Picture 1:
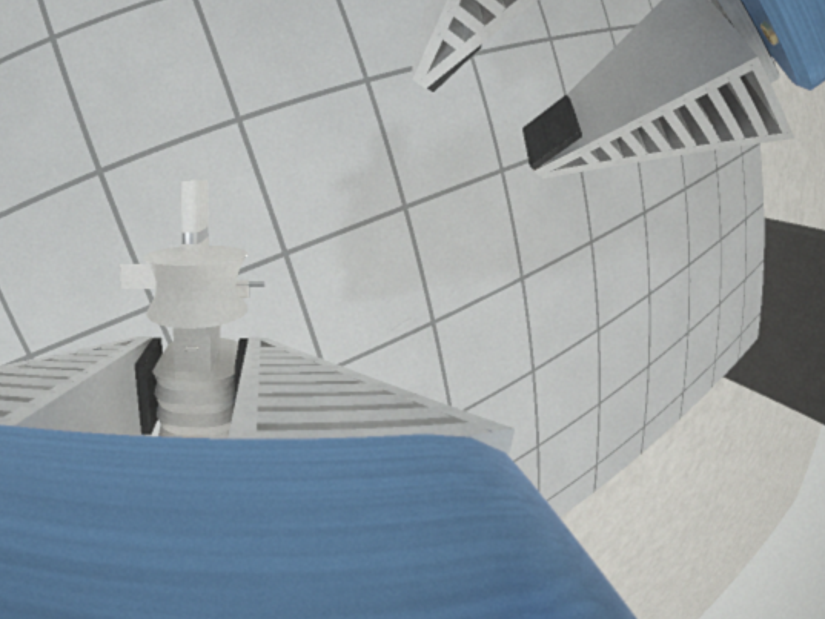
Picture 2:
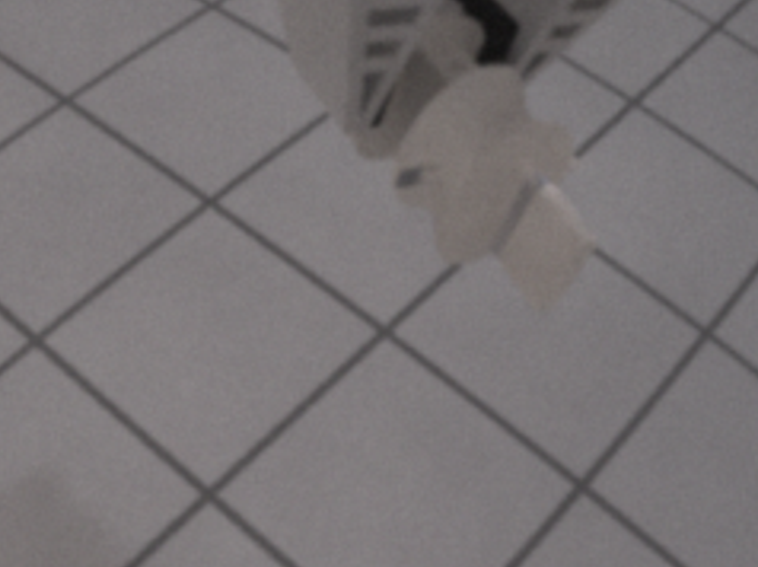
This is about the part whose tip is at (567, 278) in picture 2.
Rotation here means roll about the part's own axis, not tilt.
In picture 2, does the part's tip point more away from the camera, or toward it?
Toward
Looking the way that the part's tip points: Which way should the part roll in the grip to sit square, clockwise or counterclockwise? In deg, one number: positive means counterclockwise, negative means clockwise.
-1
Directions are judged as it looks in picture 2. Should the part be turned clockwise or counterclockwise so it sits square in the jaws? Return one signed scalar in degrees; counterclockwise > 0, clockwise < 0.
1
